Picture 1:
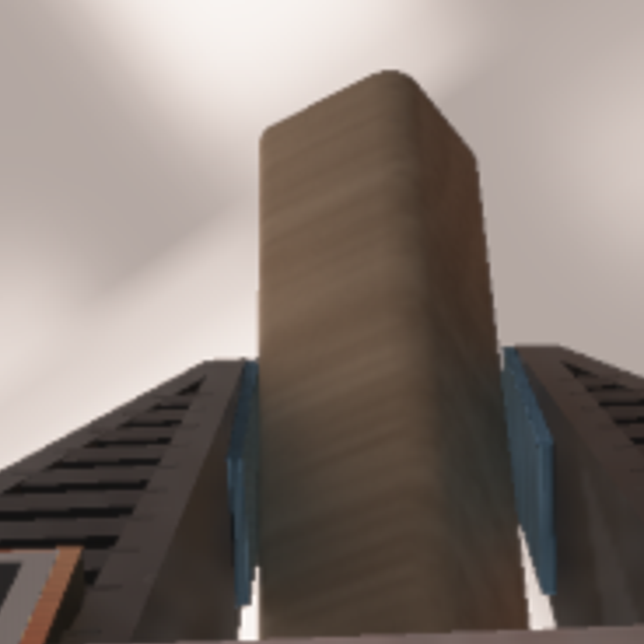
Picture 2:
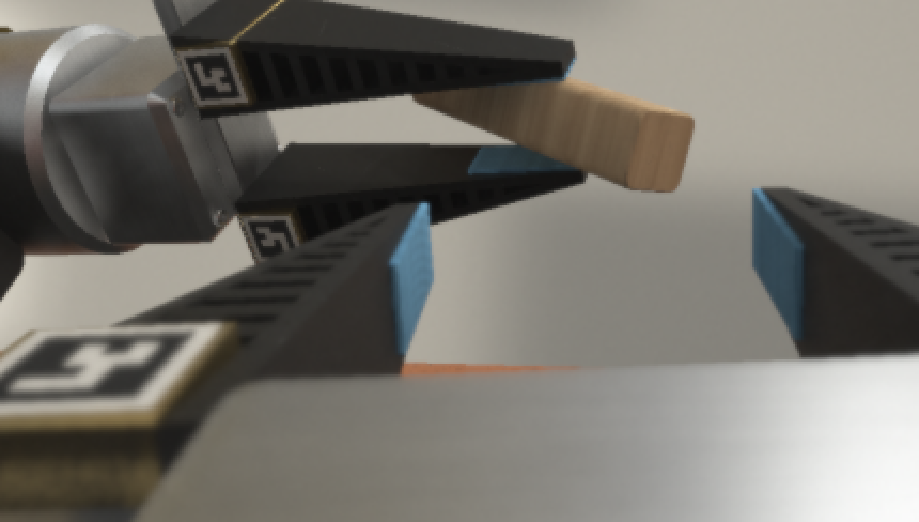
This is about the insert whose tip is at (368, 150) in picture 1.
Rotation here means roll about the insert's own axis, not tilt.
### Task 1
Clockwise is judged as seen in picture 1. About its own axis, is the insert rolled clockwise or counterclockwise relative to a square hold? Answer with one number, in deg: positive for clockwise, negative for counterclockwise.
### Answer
-30
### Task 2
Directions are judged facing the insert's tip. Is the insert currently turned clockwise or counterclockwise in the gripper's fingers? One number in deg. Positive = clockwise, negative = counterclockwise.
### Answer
30
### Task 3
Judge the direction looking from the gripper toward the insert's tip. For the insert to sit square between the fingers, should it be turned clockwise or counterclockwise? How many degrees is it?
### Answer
30° clockwise
